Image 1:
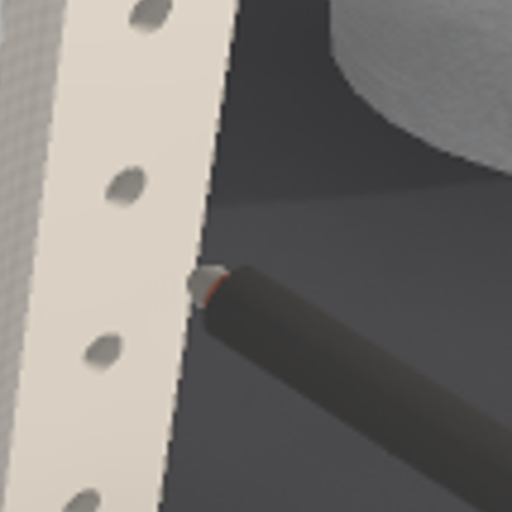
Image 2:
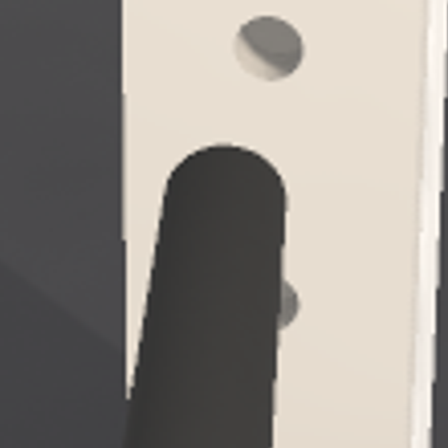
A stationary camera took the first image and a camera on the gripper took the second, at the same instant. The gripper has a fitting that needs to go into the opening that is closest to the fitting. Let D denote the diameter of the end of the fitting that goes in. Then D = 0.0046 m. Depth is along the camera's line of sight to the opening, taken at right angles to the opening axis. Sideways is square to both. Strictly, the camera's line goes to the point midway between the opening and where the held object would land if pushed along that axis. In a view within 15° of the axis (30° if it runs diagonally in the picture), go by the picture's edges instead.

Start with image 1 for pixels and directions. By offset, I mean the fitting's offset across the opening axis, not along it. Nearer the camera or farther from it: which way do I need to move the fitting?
Nearer the camera.

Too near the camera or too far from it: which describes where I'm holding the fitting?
Too far from it.

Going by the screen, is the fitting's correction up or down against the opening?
The correction is up on the screen.

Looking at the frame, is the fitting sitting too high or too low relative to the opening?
Too low

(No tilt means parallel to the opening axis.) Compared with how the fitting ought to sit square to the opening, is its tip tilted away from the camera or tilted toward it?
Toward it

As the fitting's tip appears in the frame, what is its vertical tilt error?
Tip tilted down

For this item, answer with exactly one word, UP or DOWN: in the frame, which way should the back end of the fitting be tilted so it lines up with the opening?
DOWN

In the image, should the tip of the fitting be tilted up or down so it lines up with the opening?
up
